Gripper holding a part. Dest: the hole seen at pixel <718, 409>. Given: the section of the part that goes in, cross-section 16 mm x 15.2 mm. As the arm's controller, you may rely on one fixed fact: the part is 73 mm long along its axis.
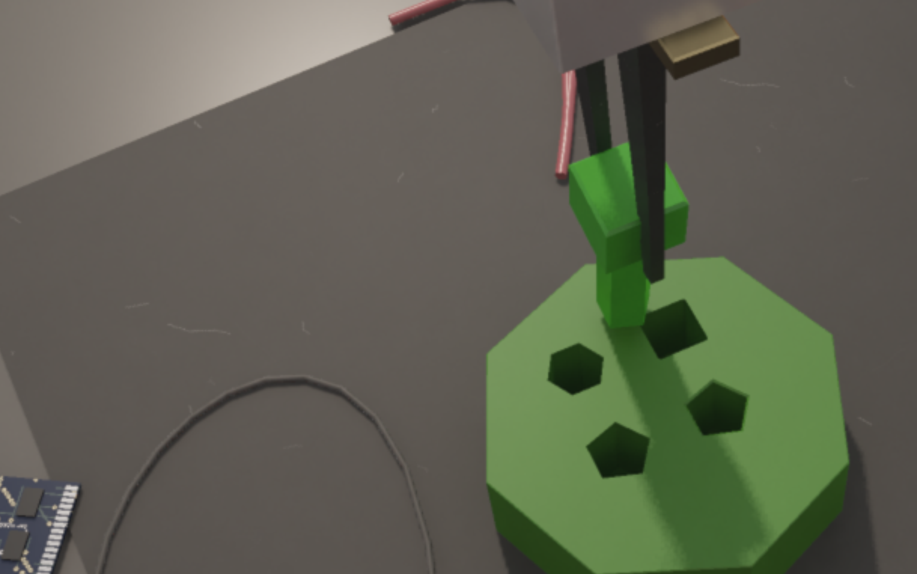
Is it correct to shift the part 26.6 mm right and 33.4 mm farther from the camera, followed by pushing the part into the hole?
Not yet. That move goes the wrong way. Swing the part's top 2.9 deg left and 6.8 deg farther from the camera, pivoting on its tip. Move the part 26.6 mm right and 33.4 mm closer to the camera. Then guide it straight in.
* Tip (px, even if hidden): (623, 307)
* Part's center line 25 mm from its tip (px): (625, 268)
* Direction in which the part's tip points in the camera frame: [-0.03, 0.48, 0.88]
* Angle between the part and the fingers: 12.7 deg
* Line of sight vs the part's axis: 26.1 deg
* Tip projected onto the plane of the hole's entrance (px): (624, 312)
